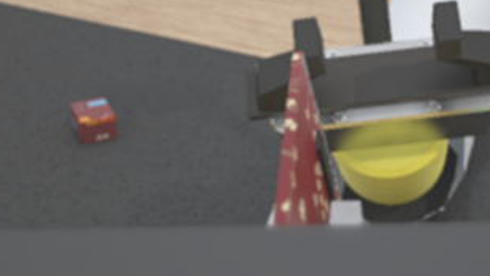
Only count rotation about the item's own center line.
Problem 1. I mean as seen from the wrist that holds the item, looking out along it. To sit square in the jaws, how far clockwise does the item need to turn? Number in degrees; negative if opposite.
11
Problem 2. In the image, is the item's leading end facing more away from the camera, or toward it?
Away
